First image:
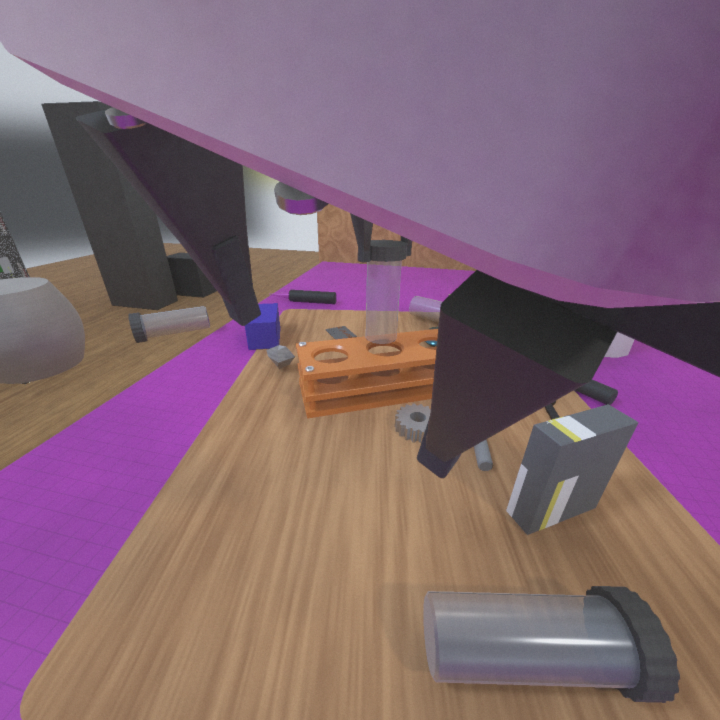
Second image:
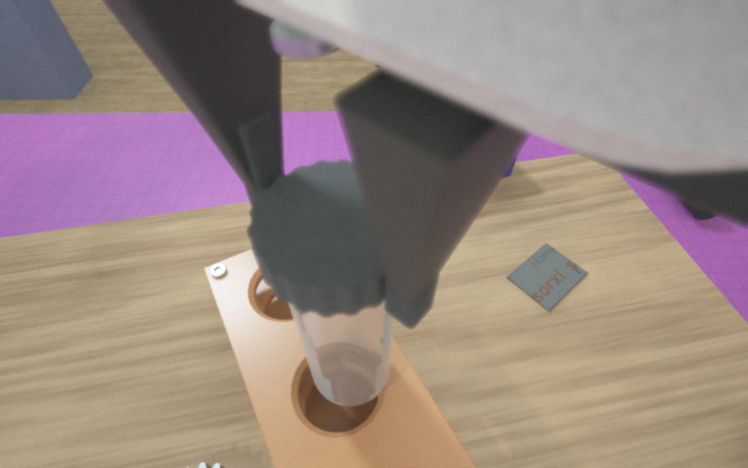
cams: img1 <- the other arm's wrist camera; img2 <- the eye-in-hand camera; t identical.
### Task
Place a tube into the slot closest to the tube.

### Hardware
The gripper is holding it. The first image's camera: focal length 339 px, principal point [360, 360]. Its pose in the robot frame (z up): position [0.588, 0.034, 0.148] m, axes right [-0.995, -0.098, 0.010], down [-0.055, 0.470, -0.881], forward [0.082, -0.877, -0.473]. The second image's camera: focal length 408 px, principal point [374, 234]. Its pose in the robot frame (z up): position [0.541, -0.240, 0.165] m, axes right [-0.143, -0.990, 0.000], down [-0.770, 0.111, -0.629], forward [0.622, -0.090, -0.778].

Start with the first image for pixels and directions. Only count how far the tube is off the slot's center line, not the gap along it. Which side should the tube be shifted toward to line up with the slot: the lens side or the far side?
the lens side
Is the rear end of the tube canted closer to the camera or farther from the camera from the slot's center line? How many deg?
0 degrees
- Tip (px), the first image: [381, 338]
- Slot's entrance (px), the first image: [385, 347]
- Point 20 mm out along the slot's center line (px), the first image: [386, 326]
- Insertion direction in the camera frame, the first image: [-0.01, 0.88, 0.47]
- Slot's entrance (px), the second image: [338, 386]
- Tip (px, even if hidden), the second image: [351, 366]
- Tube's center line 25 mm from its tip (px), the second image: [347, 336]
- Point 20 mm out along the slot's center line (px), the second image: [333, 365]
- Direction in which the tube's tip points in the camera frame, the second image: [0.00, 0.63, 0.78]
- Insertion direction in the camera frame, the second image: [0.00, 0.63, 0.78]
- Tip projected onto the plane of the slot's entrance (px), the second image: [351, 373]
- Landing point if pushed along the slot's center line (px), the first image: [380, 344]
